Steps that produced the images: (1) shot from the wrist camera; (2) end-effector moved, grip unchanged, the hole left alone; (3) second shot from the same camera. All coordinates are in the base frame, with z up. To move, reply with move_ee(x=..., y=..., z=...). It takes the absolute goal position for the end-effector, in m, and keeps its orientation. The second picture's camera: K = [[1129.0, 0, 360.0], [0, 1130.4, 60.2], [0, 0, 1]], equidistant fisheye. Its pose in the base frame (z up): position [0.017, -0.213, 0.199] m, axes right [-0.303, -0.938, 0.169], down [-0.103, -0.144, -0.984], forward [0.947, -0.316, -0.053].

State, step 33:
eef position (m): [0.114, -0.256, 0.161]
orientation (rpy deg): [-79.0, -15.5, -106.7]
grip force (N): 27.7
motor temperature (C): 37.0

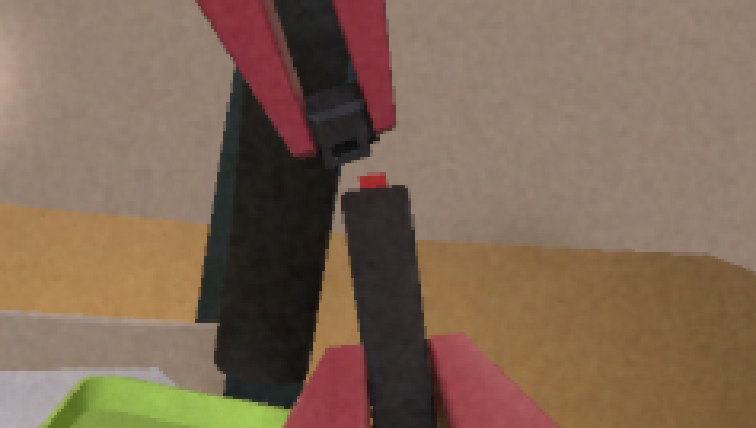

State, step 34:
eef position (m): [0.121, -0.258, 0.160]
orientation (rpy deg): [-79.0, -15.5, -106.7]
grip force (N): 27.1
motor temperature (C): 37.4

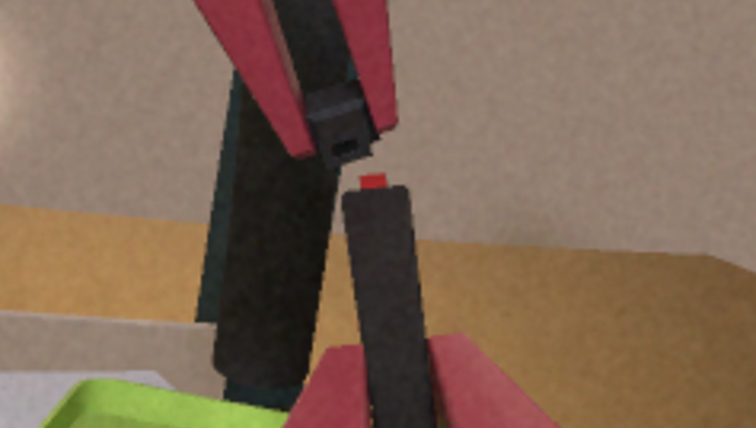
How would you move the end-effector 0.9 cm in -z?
move_ee(x=0.121, y=-0.258, z=0.151)
